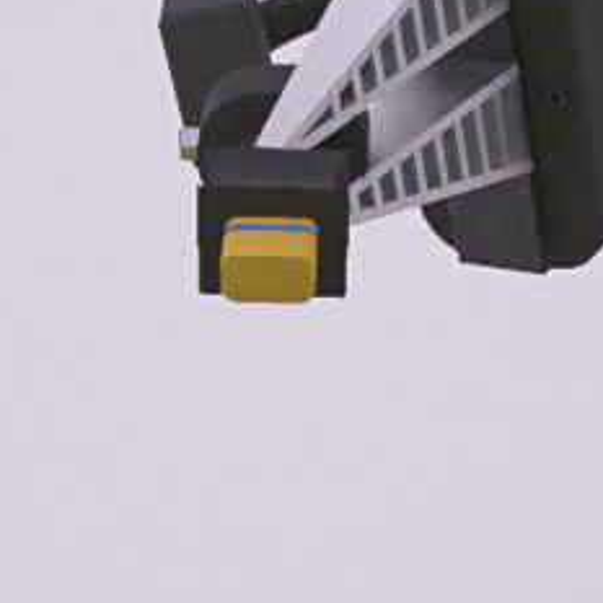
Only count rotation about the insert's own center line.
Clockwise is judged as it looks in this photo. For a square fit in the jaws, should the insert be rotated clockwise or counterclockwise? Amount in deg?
counterclockwise, 10°
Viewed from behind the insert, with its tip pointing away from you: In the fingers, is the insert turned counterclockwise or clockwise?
counterclockwise
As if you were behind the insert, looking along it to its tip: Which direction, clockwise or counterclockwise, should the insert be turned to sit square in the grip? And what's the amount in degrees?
clockwise, 10°
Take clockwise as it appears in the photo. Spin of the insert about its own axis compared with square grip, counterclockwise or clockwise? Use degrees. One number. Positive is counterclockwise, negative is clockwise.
-10
